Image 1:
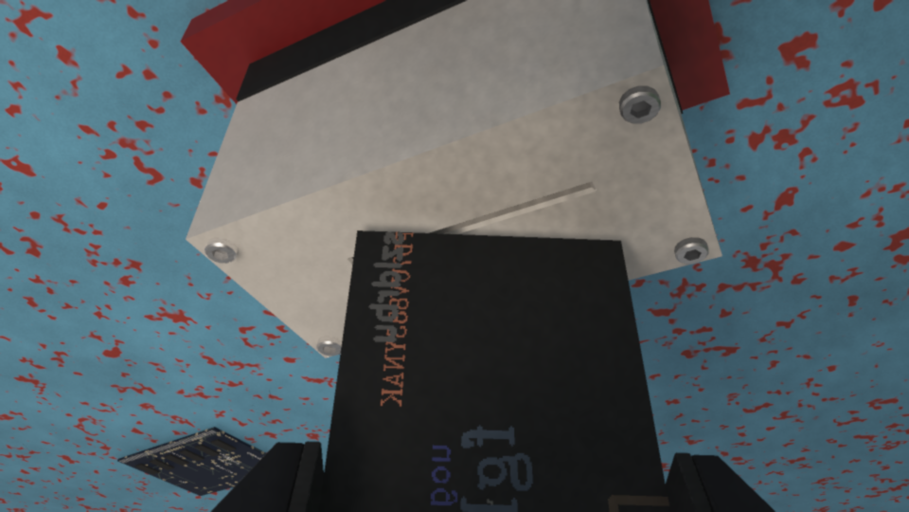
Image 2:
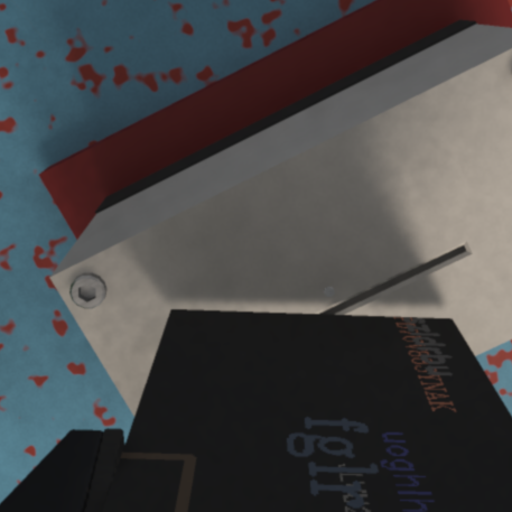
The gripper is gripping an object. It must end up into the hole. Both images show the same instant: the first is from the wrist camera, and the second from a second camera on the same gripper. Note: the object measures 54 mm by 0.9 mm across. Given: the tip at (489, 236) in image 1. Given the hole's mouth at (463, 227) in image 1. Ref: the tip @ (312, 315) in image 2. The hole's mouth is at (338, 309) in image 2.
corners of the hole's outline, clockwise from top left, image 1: (354, 258), (585, 186), (587, 191), (358, 262)
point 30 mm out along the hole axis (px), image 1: (459, 350)
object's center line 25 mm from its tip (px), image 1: (492, 340)
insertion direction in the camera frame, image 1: [0.03, -0.76, 0.64]
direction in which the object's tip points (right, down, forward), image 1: [0.01, -0.78, 0.63]
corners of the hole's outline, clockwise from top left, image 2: (216, 363), (460, 247), (463, 254), (220, 369)
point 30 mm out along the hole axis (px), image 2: (357, 379)
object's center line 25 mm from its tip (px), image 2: (319, 370)
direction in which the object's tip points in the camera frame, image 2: [-0.01, -0.23, 0.97]
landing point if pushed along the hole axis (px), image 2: (311, 310)
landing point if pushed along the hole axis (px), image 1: (489, 227)
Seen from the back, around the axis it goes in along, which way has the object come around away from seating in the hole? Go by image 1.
Clockwise
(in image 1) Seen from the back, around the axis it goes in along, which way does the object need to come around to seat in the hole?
Counterclockwise
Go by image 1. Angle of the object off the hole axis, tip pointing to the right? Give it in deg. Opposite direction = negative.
-1
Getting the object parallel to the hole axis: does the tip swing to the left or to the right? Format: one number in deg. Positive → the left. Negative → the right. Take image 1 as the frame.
-1
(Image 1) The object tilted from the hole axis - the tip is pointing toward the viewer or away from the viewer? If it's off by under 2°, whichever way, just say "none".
none
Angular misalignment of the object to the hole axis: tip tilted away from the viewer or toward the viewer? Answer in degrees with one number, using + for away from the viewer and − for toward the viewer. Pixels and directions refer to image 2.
1
